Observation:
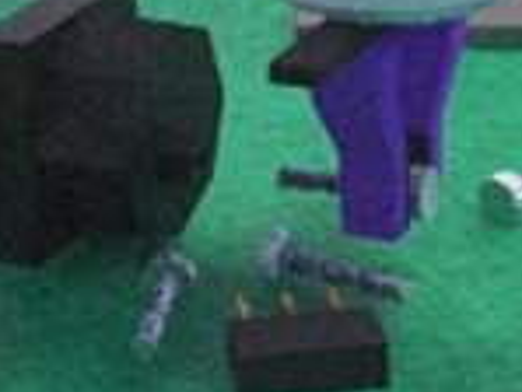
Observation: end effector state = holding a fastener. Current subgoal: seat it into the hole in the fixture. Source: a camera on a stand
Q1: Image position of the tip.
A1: (280,177)

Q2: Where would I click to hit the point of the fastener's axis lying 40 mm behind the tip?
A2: (419,193)

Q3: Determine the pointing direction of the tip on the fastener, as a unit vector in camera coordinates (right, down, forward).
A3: [-0.89, -0.05, 0.46]

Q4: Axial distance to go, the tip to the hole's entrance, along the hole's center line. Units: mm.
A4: 23.3 mm

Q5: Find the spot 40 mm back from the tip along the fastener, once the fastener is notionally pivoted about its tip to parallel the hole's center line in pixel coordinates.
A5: (419,198)

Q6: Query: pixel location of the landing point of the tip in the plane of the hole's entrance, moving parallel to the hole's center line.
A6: (203,164)
